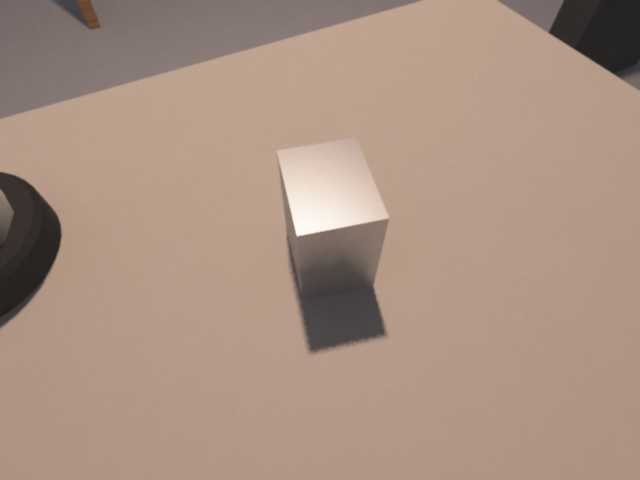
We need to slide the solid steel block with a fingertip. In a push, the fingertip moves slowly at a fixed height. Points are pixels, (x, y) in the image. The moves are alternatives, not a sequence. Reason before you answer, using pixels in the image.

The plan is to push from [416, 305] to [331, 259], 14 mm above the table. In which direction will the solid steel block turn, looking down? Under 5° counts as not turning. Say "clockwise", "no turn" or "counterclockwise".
Center of mass: [328, 222]
Looking along the push, its line passes 9 mm left of the center of mass.
Pushing on the left turns it clockwise.
Answer: clockwise

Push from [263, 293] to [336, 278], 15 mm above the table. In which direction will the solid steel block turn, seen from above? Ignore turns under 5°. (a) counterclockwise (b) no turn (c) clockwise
Center of mass: [328, 222]
Looking along the push, its line passes 22 mm right of the center of mass.
Pushing on the right turns it counterclockwise.
Answer: a
